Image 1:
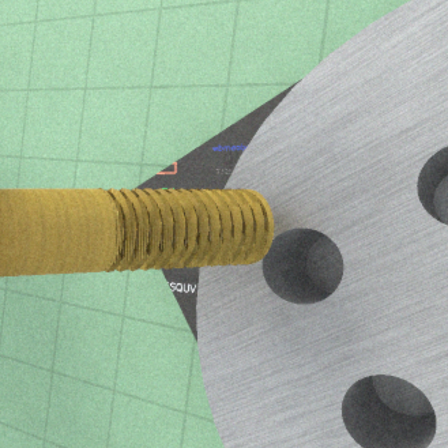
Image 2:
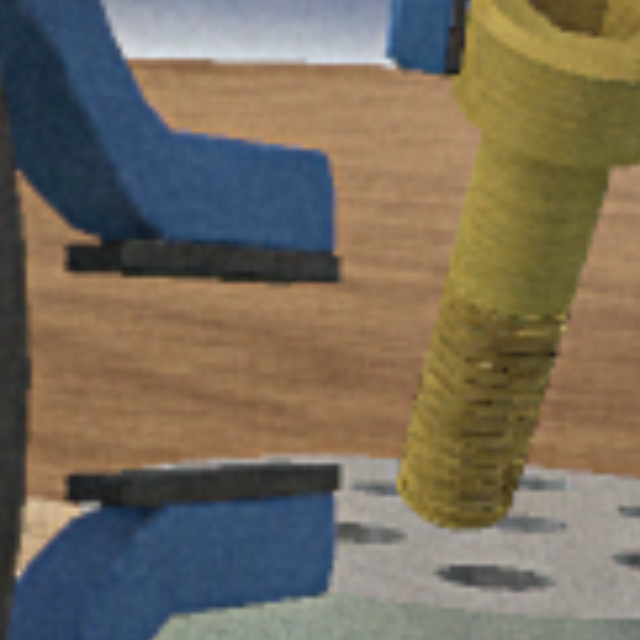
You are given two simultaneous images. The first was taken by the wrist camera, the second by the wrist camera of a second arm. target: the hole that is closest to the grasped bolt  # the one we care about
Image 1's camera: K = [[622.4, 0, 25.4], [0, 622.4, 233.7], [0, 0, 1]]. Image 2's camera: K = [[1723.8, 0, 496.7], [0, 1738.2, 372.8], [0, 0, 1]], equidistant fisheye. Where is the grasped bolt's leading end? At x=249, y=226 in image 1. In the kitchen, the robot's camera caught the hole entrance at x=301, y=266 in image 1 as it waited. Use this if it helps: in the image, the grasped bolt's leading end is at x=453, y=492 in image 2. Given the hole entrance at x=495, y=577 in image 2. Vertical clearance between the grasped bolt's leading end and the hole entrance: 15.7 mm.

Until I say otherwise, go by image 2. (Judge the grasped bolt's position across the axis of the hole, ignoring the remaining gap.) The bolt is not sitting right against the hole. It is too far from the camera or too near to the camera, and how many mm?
Too near to the camera, by 10.8 mm.

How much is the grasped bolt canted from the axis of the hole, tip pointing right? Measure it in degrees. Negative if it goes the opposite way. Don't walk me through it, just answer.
-9

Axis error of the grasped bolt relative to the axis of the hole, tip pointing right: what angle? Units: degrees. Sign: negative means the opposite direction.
-9

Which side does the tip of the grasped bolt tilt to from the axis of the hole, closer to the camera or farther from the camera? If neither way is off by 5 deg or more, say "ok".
Farther

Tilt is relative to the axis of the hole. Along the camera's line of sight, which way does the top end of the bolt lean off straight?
Toward the camera
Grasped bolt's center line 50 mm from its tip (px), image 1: x=70, y=231
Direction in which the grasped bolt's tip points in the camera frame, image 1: [0.94, -0.02, 0.33]
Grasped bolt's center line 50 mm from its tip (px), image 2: x=523, y=239
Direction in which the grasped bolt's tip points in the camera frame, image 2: [-0.22, 0.77, 0.59]
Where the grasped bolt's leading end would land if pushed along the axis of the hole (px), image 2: x=446, y=586
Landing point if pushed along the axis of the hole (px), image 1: x=267, y=228

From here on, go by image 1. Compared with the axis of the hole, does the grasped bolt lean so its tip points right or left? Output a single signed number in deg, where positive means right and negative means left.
+33

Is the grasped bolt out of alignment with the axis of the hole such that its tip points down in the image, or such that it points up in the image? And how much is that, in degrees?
Up, 2 deg
